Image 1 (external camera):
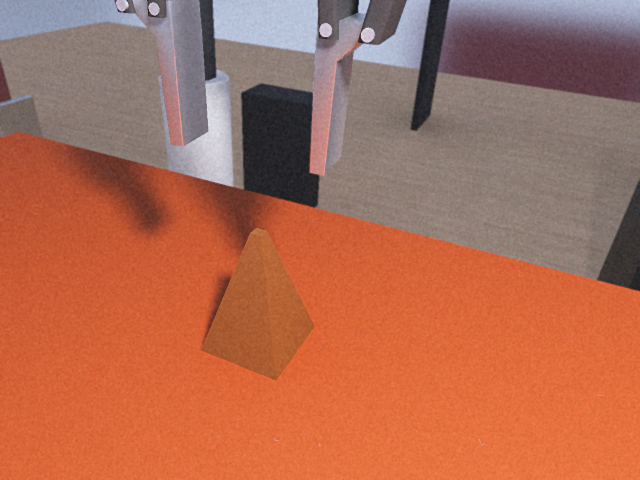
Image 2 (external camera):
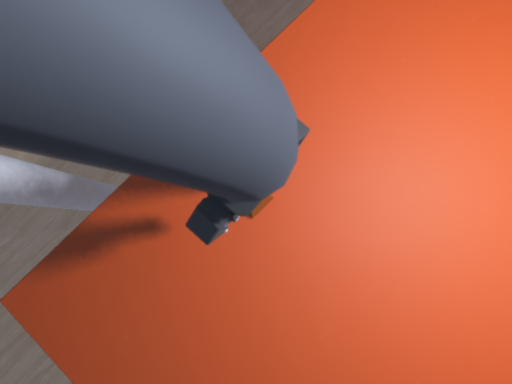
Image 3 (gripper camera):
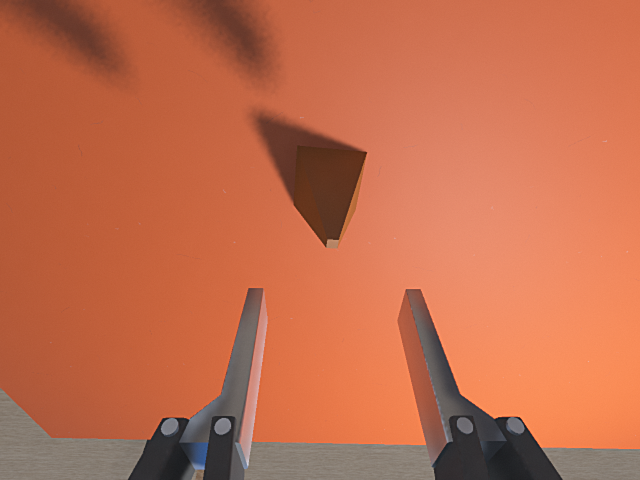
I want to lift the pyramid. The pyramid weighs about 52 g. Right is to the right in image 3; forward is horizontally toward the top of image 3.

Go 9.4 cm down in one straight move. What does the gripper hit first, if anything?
Nothing
